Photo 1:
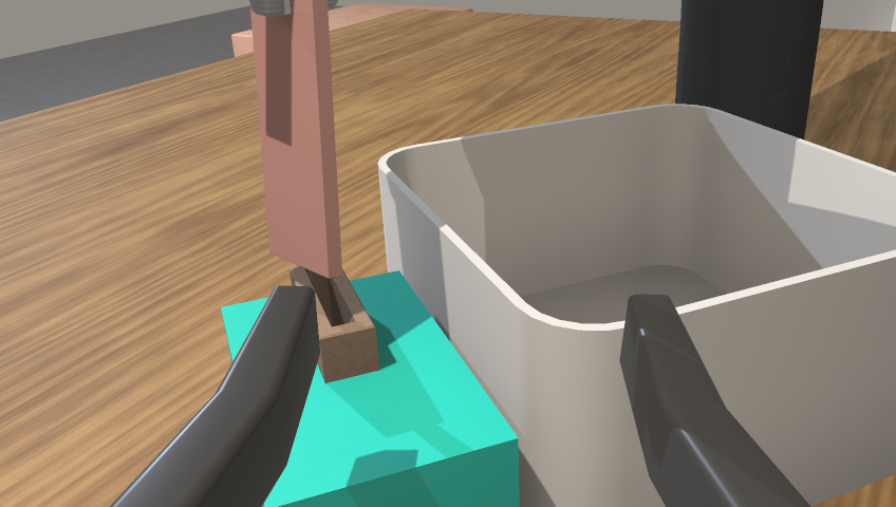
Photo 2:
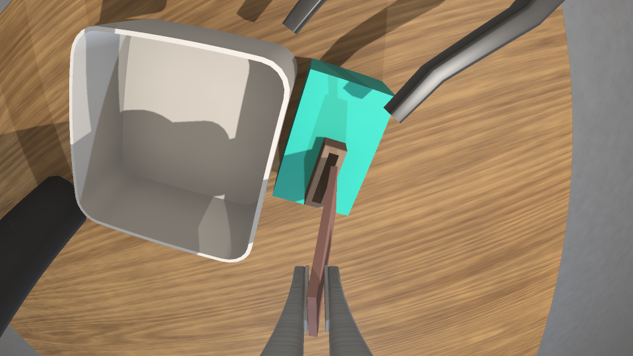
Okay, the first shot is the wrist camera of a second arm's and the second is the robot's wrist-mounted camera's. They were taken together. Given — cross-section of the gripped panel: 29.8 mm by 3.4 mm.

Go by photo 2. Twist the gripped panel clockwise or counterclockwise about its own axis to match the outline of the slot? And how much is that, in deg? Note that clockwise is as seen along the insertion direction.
clockwise, 17°
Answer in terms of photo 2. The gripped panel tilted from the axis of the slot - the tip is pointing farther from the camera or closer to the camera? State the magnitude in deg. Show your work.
If it were straight, the gripped panel would be seen about 30° from end-on
It's seen about 38° from end-on
Its back end leans 38 - 30 = 8° farther from the camera, so its tip points closer to the camera
Answer: closer, 8°
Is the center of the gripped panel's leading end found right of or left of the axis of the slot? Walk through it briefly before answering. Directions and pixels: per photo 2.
Tip at (333,189), slot at (324,179)
Gap along the axis ≈ 8.7 mm
Pushed straight in, it lands at (332,181)
Its miss has a component of 7.9 px right
Scale that way ≈ 1.81 px/mm
Offset = 7.9 / 1.81 = 4.4 mm
Answer: right
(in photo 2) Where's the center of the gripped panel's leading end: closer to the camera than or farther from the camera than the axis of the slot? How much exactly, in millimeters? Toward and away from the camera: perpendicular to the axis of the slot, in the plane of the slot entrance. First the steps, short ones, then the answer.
Photo 2: tip at (333,189), slot at (324,179)
Photo 1: tip at (303,264), slot at (328,292)
Let g be the gap along the axis, d the offset away from photo 2's camera, and s the offset to the right in photo 2
s ≈ 4.4 mm
In photo 2 it looks 5.6 mm out along the axis: 0.48 g + 0.88 d - 0.02 s = 5.6
In photo 1 it looks 7.4 mm out along the axis: 0.89 g + 0.4 d - 0.24 s = 7.4
Solving: g = 8.7 mm, d = 1.7 mm
Answer: farther, 1.7 mm
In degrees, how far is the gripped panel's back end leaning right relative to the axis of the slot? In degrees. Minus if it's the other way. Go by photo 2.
-8
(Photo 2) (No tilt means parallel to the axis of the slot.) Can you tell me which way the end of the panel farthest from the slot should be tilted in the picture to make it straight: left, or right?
Right
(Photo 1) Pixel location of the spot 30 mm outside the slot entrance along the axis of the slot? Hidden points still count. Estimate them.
(313,174)
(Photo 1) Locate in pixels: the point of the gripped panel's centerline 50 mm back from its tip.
(289,41)
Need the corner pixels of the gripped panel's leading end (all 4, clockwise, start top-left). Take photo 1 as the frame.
(269,253), (282,250), (342,276), (328,279)
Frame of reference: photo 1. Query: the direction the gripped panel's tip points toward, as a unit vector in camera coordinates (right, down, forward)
[0.02, 0.97, 0.25]
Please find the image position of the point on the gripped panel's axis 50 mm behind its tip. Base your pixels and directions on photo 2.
(321,262)
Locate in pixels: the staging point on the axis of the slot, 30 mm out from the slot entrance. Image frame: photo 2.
(326,209)
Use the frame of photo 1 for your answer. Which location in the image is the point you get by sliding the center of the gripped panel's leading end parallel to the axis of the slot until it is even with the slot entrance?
(308,297)
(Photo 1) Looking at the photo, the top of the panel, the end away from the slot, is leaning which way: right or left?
right
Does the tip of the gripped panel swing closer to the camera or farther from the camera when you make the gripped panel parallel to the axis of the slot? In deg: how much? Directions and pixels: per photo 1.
farther, 10°
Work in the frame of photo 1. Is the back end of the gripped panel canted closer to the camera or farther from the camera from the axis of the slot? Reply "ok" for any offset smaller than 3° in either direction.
farther
